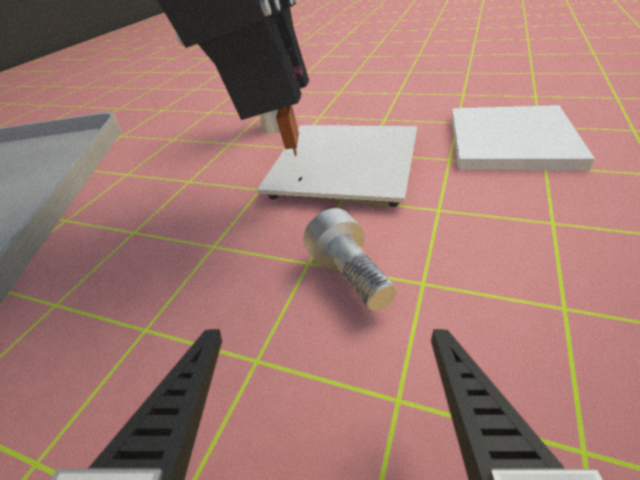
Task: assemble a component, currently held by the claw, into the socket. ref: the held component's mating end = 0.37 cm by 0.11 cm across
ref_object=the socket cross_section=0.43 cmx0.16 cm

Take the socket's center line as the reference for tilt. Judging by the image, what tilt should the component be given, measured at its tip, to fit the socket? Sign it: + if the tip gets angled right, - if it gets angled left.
-4.4°
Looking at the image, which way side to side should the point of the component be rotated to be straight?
Left
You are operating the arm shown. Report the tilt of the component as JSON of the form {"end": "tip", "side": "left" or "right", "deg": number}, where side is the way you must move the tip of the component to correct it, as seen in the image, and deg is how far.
{"end": "tip", "side": "left", "deg": 4.4}
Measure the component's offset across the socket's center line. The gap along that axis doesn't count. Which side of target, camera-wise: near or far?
Near.
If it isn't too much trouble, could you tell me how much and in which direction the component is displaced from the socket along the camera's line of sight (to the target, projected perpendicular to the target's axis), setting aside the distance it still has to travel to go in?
2.6 mm toward the camera
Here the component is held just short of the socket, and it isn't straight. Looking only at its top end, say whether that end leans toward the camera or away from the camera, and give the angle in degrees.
Toward the camera, 10.2°
